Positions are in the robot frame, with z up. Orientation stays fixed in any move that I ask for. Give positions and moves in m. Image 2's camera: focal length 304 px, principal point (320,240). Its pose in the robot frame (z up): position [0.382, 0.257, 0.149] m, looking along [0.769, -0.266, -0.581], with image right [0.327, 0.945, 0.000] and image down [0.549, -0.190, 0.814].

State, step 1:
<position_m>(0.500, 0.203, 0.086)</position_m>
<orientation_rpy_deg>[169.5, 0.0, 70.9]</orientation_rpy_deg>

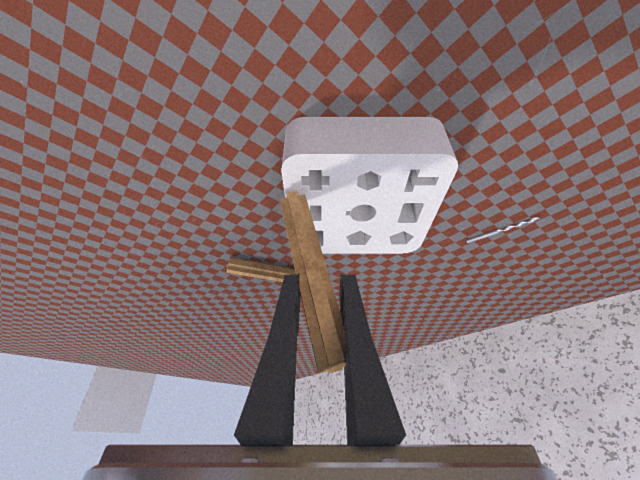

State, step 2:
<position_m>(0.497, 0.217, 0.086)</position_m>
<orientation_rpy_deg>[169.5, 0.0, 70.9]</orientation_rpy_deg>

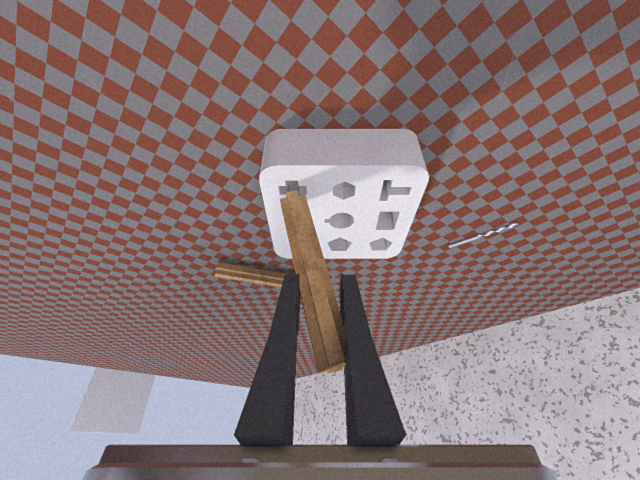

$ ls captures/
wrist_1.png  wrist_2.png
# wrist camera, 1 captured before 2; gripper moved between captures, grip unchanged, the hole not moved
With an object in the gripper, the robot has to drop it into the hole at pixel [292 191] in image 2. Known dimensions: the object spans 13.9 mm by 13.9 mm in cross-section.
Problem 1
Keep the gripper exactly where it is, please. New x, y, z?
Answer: (0.497, 0.217, 0.086)

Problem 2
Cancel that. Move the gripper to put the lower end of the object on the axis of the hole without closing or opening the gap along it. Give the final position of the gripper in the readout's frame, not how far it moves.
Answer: (0.494, 0.218, 0.086)

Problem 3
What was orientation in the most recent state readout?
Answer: [169.5, 0.0, 70.9]

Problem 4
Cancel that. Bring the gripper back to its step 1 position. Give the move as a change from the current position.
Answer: (0.003, -0.014, 0.000)
